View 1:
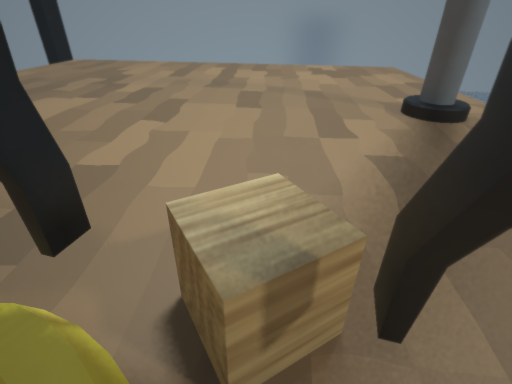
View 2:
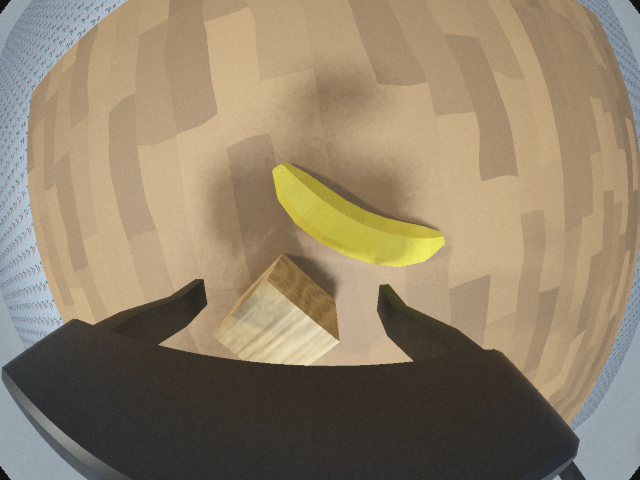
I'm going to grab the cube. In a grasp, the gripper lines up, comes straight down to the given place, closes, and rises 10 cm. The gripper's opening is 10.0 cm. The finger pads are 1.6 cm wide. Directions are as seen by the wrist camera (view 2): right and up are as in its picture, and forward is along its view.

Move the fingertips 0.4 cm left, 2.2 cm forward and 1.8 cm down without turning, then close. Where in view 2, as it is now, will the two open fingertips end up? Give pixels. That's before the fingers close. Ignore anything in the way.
(216, 311) and (362, 317)

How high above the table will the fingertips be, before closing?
3.4 cm

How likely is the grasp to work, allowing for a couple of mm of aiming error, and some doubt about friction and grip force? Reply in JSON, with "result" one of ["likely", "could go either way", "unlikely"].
{"result": "likely"}

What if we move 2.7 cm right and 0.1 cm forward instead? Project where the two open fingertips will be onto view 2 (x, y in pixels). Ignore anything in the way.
(248, 294) and (421, 295)

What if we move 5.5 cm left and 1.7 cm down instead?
(141, 309) and (279, 327)

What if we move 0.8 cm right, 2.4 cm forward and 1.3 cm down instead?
(232, 304) and (380, 308)

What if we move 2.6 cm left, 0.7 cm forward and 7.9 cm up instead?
(178, 166) and (330, 159)

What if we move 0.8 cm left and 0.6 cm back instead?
(189, 293) and (365, 300)

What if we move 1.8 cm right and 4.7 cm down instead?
(240, 365) and (402, 367)

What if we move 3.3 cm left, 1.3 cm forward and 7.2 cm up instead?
(174, 180) and (319, 173)
